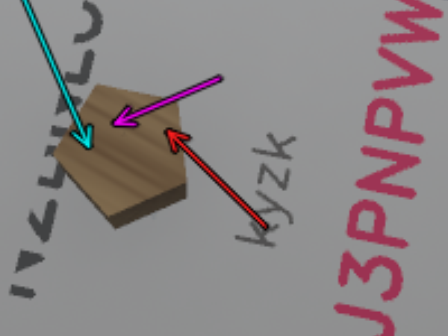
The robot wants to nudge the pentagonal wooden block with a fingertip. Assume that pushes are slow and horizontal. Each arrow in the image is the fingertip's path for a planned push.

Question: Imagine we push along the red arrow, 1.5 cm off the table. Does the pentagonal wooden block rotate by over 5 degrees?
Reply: Yes.
